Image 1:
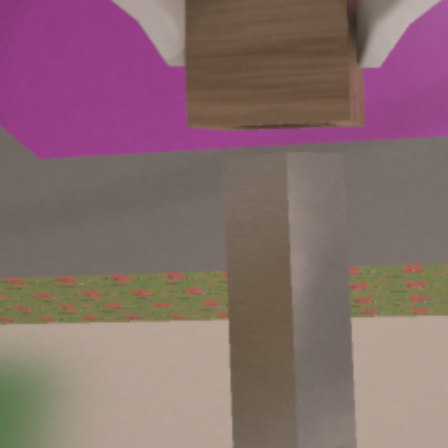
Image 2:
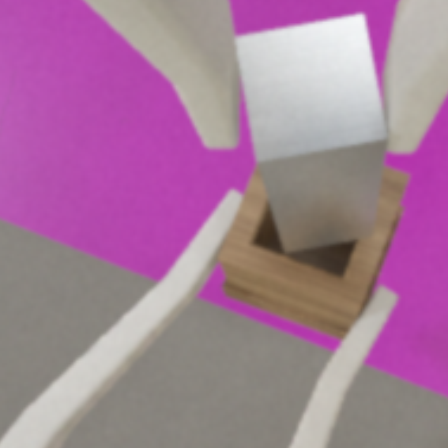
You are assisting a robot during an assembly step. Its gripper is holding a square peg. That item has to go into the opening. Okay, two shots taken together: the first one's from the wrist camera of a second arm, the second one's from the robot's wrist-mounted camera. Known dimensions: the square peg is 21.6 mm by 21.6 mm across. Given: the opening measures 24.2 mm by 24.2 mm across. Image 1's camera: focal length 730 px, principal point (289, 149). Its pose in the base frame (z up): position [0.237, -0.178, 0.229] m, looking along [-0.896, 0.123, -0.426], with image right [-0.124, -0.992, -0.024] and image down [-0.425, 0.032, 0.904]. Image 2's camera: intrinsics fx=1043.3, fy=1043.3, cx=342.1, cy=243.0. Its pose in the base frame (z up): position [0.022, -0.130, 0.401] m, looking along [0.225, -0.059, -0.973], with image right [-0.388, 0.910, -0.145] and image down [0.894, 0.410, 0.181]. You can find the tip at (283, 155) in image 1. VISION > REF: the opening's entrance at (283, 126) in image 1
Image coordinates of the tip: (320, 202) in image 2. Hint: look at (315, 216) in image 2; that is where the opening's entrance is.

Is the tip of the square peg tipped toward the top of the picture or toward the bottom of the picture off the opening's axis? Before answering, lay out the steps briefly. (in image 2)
Tip at (320, 202)
50 mm back along its center line: (315, 146)
If it were straight, that would be at (324, 137)
The difference has a component of 9.1 px toward the bottom of the picture
At about 4.84 px/mm, that's 9.1 / 4.84 = 1.9 mm
Its rear end leans asin(1.9 / 50) = 2° that way, so its tip points toward the top of the picture
=> Up
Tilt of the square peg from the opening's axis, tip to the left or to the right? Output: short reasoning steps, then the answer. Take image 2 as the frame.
Tip at (320, 202)
50 mm back along its center line: (315, 146)
If it were straight, that would be at (324, 137)
The difference has a component of 8.1 px to the left
At about 5.07 px/mm, that's 8.1 / 5.07 = 1.6 mm
Its rear end leans asin(1.6 / 50) = 2° that way, so its tip points to the right
=> Right
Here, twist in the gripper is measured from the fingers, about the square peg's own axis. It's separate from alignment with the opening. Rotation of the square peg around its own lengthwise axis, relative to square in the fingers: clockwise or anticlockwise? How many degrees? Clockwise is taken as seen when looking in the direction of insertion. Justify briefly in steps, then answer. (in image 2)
Across its tip, its midline runs from (277, 210) to (364, 194)
Square in the fingers, that would run from (276, 201) to (364, 202)
So it's rolled about 11° anticlockwise
=> 11 degrees anticlockwise
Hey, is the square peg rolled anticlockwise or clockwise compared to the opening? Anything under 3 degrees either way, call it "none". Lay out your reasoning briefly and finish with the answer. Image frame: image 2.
Across its tip, its midline runs from (277, 210) to (364, 194)
Matched to the opening, that would run from (279, 186) to (362, 217)
So it's rolled about 31° anticlockwise
=> Anticlockwise
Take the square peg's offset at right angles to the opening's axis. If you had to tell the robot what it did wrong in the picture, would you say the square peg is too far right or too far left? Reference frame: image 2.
I'd say it's too far right.
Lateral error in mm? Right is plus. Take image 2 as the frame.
1.3 mm
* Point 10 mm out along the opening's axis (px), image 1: (284, 166)
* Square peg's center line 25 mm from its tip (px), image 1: (287, 254)
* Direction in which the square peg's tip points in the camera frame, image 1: [-0.04, -1.00, 0.05]
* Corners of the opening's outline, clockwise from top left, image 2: (287, 156), (377, 189), (343, 277), (252, 243)
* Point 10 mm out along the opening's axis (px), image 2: (315, 206)
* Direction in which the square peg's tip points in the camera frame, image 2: [0.00, 0.18, 0.98]
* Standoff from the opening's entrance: 7.2 mm
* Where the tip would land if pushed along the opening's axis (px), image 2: (320, 209)
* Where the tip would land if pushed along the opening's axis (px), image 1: (282, 126)
